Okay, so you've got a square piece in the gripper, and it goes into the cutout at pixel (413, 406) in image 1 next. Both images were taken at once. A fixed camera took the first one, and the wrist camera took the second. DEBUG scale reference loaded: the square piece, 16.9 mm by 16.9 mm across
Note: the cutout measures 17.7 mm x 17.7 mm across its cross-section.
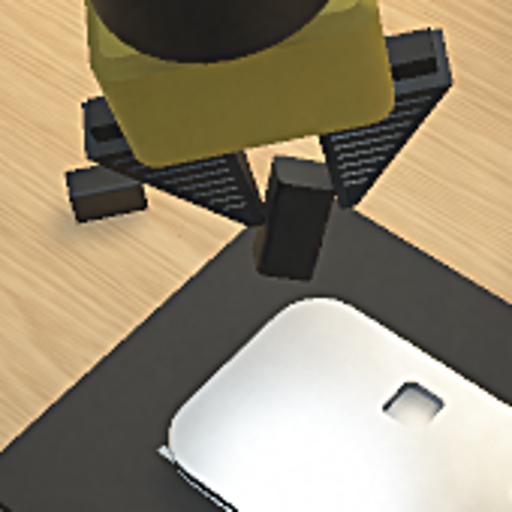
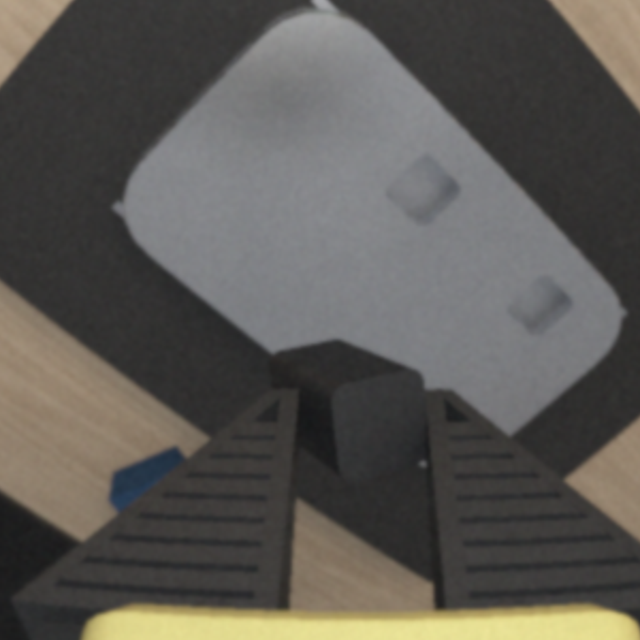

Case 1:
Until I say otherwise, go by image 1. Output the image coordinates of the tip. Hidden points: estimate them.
(282, 263)
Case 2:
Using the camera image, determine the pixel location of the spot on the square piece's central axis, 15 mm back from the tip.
(293, 218)
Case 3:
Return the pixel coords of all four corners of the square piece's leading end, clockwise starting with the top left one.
(251, 244), (306, 252), (314, 282), (257, 275)
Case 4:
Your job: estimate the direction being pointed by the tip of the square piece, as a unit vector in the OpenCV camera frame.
[-0.26, 0.76, 0.60]
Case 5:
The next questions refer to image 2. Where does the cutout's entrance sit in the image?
(423, 191)
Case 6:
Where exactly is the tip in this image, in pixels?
(313, 386)
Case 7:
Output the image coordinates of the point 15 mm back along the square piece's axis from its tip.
(344, 404)
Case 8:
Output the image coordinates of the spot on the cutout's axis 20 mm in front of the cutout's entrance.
(438, 217)
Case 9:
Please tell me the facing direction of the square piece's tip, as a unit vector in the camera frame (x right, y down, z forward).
[-0.43, -0.07, 0.90]
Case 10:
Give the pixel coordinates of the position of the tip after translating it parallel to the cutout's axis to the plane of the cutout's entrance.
(289, 209)
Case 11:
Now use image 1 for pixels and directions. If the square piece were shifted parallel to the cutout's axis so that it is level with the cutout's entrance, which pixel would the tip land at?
(304, 428)
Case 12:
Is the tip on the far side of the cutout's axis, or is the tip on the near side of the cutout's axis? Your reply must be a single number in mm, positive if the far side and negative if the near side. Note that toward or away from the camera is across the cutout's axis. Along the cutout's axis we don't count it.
-6.4
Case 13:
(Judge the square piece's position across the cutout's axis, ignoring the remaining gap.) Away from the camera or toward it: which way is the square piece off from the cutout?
toward
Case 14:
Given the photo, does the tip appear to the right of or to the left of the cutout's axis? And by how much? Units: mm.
39.1 mm left
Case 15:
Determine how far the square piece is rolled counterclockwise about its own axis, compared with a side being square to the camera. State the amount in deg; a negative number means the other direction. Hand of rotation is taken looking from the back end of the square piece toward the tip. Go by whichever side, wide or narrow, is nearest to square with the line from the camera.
+14
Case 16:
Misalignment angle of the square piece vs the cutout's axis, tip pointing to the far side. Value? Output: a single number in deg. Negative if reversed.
-20
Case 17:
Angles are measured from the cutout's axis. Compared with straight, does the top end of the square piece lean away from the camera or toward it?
away
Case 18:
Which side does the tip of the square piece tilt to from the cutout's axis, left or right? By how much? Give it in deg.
17° left
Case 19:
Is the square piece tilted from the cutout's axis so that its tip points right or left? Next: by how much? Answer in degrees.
17° left
